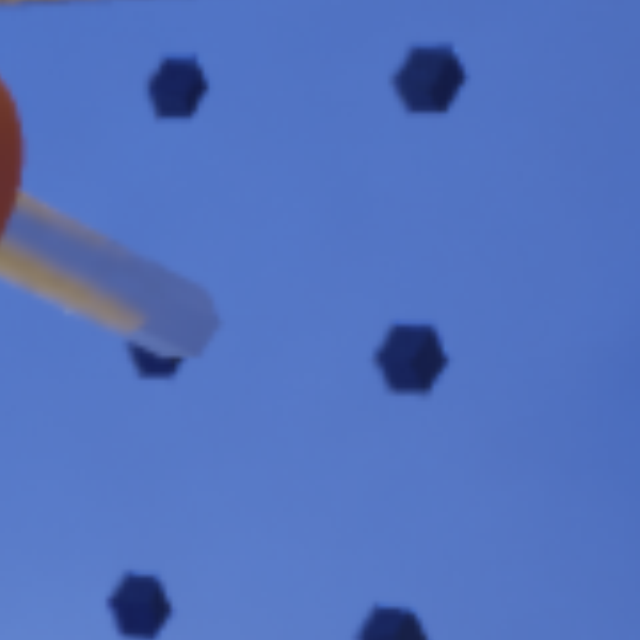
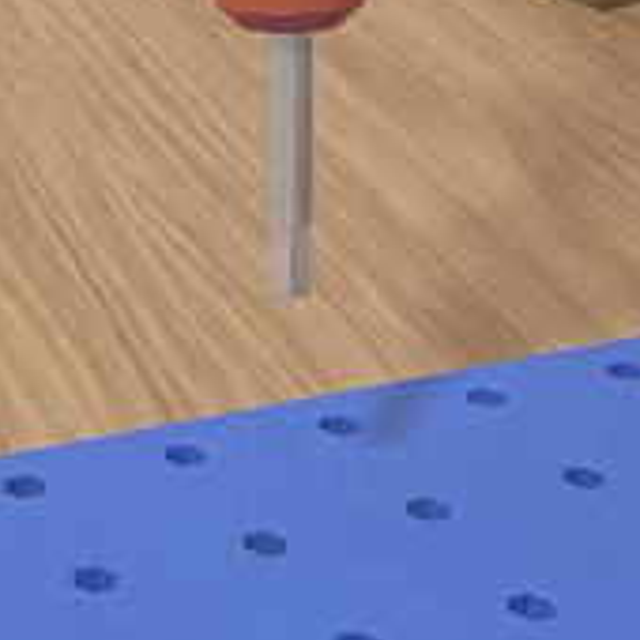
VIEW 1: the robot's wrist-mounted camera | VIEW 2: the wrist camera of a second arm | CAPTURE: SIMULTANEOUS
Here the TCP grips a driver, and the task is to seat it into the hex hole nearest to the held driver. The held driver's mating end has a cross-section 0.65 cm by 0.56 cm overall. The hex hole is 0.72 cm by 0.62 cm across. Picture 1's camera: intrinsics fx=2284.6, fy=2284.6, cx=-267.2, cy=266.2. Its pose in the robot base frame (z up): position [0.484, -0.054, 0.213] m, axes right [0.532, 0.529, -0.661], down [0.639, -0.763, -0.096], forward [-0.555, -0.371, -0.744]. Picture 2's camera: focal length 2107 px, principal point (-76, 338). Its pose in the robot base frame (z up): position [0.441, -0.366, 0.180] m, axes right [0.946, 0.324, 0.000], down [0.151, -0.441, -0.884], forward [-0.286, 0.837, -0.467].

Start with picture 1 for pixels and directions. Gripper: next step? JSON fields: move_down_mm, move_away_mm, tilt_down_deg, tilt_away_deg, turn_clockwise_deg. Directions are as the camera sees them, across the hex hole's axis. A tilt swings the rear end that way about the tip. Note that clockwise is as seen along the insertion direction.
{"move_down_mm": 0.0, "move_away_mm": -0.1, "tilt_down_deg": 10, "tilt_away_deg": -1, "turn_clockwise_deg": 1}
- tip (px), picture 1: (188, 324)
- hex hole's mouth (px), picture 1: (410, 358)
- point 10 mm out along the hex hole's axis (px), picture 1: (362, 351)
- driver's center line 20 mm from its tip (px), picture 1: (56, 258)
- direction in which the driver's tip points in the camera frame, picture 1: [0.63, 0.26, 0.73]
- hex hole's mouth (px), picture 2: (267, 542)
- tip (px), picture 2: (289, 292)
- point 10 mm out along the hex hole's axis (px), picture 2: (272, 483)
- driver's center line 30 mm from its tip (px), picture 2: (290, 76)
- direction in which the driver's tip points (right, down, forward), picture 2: [0.05, 0.95, 0.32]
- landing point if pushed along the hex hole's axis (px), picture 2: (266, 542)
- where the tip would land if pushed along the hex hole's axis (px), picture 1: (409, 358)
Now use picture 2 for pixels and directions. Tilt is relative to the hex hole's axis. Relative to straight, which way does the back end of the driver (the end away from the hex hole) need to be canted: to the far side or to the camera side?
Camera side
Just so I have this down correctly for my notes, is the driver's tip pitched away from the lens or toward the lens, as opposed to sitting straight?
Toward
